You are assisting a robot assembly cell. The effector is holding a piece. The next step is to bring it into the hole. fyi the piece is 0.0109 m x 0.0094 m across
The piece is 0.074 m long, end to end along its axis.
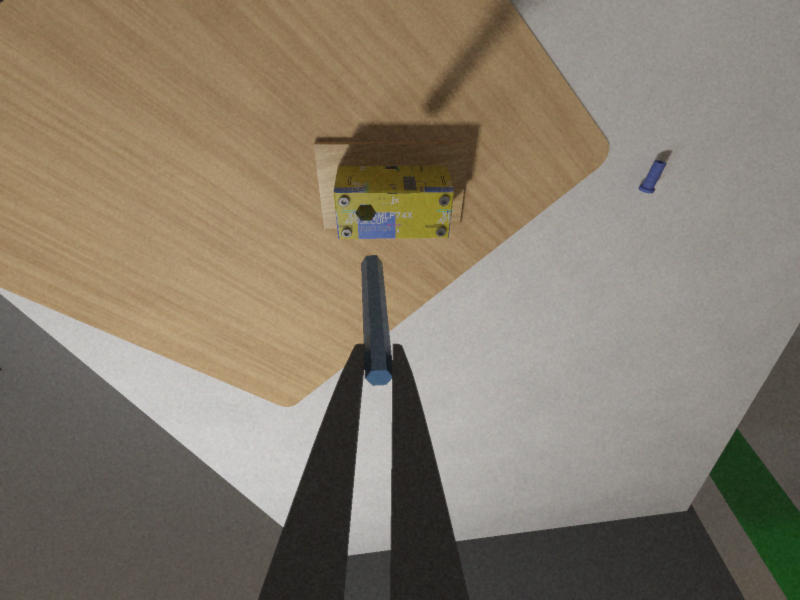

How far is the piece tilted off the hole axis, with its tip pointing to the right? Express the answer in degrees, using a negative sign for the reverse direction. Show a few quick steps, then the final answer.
Tip at (371, 262)
50 mm back along its center line: (376, 332)
If it were straight, that would be at (370, 333)
The difference has a component of 5.7 px to the right
At about 2.41 px/mm, that's 5.7 / 2.41 = 2.4 mm
Its rear end leans asin(2.4 / 50) = 3° that way, so its tip points to the left
Final answer: -3
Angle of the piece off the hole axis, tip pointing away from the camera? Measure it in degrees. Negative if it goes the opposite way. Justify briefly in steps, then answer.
If it were straight, the piece would be seen about 36° from end-on
It's seen about 35° from end-on
Its rear end leans 36 - 35 = 1° nearer to the camera, so its tip points further from the camera
Final answer: 1
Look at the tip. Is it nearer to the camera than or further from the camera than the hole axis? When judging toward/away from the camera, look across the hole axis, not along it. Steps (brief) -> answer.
Tip at (371, 262), hole at (365, 212)
Gap along the axis ≈ 40.7 mm
Pushed straight in, it lands at (372, 221)
Its miss has a component of 8.2 px further from the camera
Scale that way ≈ 1.53 px/mm
Offset = 8.2 / 1.53 = 5.4 mm
Final answer: Further
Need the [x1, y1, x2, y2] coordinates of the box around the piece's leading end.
[361, 254, 381, 270]
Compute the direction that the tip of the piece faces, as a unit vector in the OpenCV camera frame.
[-0.09, -0.65, 0.75]
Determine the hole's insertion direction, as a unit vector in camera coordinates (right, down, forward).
[-0.04, -0.66, 0.75]
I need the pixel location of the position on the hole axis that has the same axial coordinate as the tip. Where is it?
(364, 253)
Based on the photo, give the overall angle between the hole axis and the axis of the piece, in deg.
3
